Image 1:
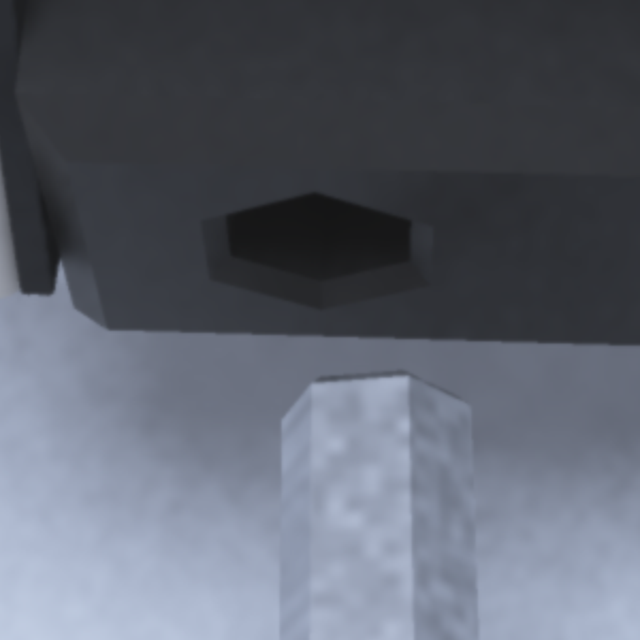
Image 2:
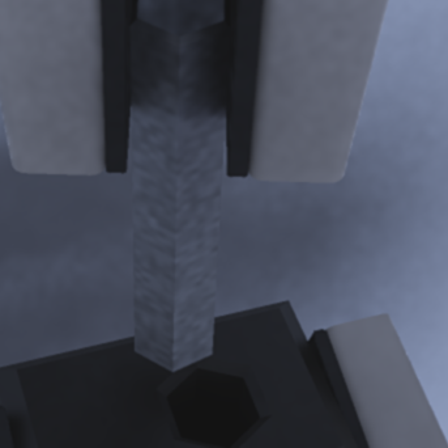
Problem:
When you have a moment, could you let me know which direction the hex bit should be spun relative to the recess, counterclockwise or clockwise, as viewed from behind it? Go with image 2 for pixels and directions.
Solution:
Counterclockwise
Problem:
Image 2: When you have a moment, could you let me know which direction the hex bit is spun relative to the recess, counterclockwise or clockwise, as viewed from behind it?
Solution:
Clockwise
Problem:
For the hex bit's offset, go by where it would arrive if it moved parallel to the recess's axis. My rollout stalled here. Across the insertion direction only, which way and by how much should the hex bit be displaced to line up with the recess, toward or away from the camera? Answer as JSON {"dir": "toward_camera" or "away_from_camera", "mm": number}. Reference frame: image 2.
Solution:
{"dir": "toward_camera", "mm": 3.5}
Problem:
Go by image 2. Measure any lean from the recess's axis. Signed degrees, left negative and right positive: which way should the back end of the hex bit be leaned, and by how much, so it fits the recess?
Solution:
+1.8°
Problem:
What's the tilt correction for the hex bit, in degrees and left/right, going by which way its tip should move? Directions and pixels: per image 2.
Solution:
1.8° left
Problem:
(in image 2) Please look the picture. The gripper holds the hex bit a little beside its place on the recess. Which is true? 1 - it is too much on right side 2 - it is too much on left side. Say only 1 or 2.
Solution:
2
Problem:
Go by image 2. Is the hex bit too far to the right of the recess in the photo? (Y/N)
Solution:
N
